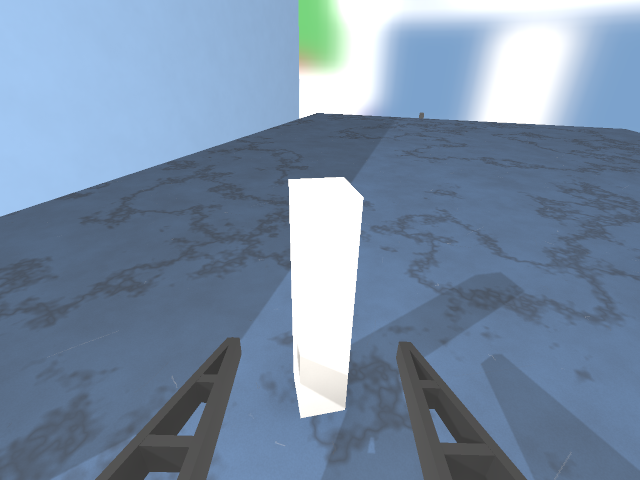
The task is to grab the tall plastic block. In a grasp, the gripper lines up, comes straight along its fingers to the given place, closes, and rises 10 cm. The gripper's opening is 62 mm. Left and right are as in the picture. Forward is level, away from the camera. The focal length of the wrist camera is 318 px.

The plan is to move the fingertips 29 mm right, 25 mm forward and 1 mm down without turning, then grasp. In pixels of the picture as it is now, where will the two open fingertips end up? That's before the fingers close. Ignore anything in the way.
[314, 307] and [447, 310]

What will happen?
A finger hits the tall plastic block on the way in.
